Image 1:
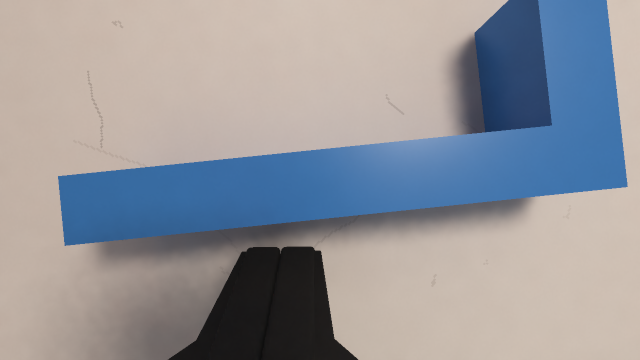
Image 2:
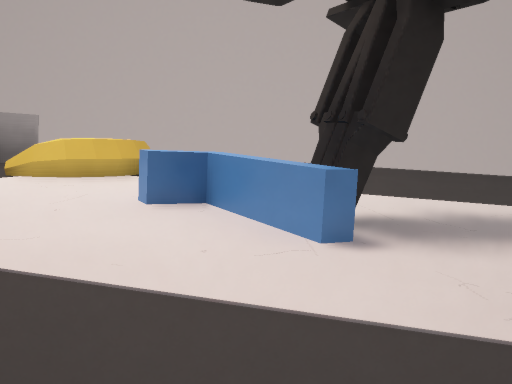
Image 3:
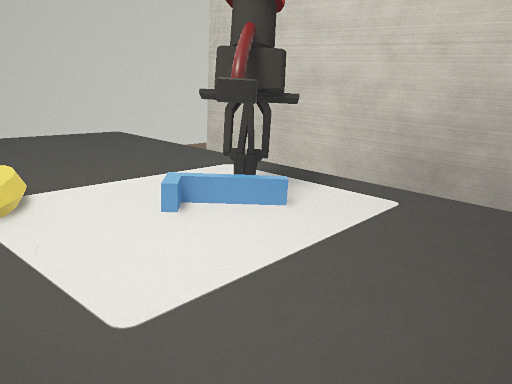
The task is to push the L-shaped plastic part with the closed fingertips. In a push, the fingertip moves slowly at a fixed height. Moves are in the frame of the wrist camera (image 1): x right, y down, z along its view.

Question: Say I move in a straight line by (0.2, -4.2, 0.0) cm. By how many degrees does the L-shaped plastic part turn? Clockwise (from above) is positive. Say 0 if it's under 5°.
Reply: 28
